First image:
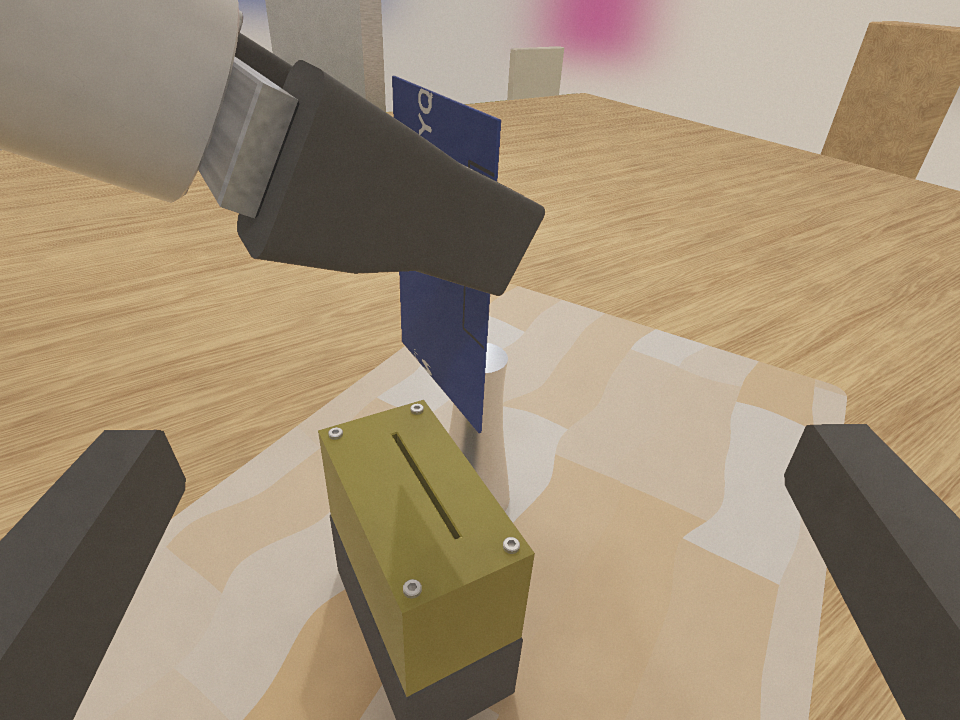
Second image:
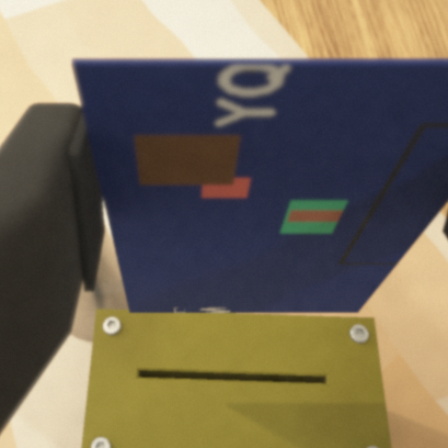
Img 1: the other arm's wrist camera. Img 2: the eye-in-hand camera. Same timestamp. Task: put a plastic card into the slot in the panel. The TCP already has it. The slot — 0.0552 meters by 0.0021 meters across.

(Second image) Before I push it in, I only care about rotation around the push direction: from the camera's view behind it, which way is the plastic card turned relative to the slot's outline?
Counterclockwise

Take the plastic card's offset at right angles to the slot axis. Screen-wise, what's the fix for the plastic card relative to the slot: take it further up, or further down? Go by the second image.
Take it further down on the screen.

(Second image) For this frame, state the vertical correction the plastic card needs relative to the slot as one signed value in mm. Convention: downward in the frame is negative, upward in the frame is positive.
-5.8 mm

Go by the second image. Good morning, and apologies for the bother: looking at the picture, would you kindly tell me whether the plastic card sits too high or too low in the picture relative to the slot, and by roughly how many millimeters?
Too high, by 5.8 mm
